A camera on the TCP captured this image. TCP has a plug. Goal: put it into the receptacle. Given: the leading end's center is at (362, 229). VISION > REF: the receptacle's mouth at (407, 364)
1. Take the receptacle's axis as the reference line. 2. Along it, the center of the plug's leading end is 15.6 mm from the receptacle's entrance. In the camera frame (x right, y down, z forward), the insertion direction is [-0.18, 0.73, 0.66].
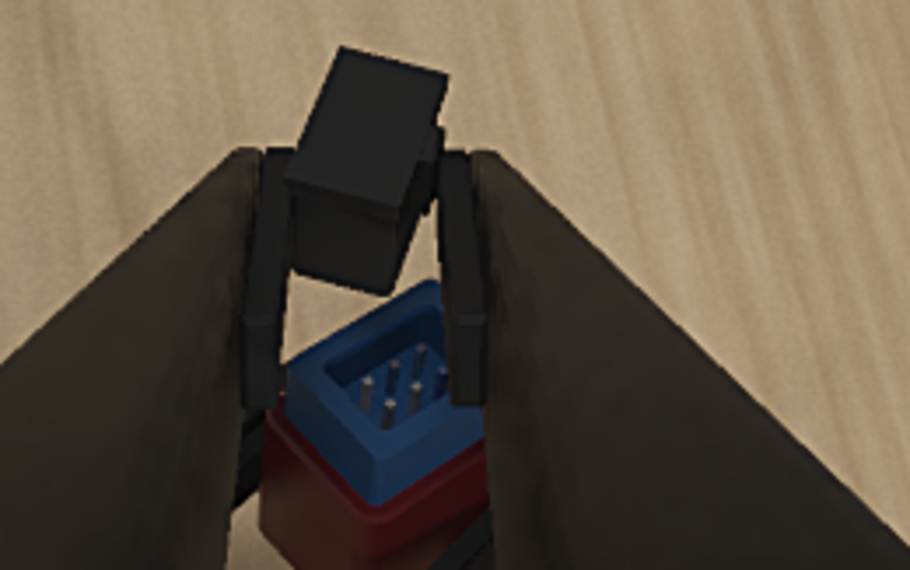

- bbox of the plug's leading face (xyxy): [288, 160, 433, 302]
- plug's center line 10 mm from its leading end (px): (366, 156)
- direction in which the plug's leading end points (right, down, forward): [-0.15, 0.64, 0.75]
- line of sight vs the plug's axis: 35 deg
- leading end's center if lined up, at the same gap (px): (426, 246)
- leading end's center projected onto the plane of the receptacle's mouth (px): (347, 349)
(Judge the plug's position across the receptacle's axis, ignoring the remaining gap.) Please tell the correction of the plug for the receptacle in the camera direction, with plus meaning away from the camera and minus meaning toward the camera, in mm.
-0.9 mm
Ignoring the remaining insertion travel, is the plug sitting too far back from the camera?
Yes.
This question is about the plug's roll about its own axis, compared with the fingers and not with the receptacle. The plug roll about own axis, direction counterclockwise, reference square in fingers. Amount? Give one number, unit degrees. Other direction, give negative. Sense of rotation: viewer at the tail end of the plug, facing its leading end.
-17
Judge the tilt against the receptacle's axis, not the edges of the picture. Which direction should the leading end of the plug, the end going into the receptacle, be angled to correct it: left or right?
left
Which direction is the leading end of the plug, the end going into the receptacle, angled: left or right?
right
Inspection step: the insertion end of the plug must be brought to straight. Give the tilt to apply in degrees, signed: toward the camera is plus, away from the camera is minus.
7°
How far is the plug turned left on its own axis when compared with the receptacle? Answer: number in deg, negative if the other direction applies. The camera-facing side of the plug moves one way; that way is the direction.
-34
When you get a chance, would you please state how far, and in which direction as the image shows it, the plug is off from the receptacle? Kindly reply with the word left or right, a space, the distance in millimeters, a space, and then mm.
left 5.3 mm
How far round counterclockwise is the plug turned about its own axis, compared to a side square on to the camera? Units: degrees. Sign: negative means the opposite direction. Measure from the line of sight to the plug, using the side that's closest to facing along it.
-15
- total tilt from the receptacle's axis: 7 deg
